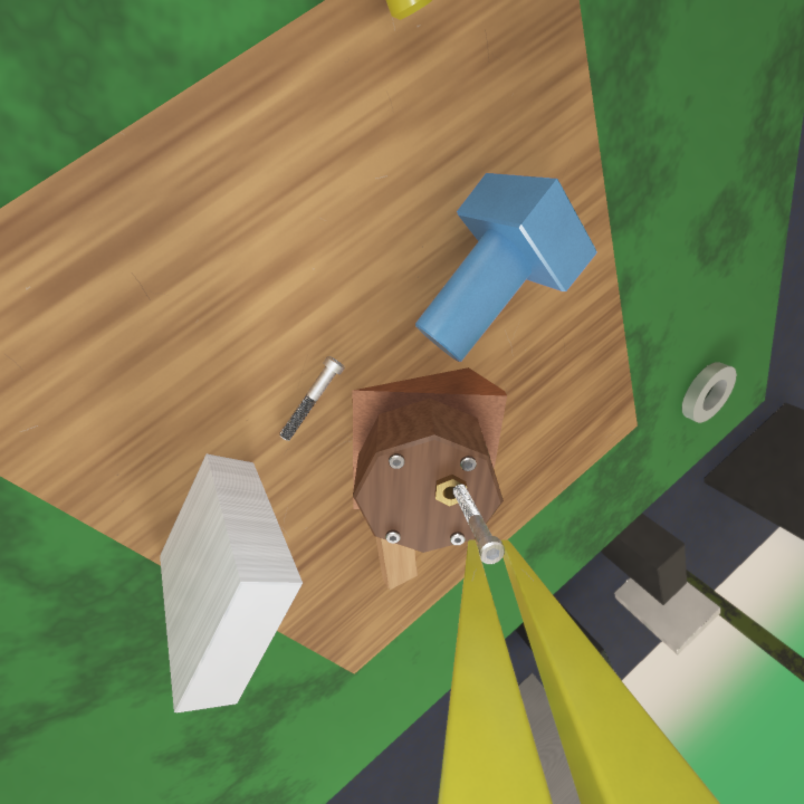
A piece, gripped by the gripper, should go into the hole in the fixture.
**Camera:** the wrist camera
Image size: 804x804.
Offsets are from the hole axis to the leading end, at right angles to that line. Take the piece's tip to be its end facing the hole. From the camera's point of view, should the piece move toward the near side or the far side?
Toward the far side.
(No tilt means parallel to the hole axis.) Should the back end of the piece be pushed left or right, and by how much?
Left, 10°
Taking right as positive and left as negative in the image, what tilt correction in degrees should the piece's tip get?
10°
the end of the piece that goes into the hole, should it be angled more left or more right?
right
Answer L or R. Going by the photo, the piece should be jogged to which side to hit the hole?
L
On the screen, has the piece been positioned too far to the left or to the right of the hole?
It has been positioned too far to the right.
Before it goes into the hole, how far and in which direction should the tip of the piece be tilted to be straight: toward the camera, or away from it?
6° toward the camera
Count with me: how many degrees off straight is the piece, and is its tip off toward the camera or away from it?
6 degrees, away from the camera.
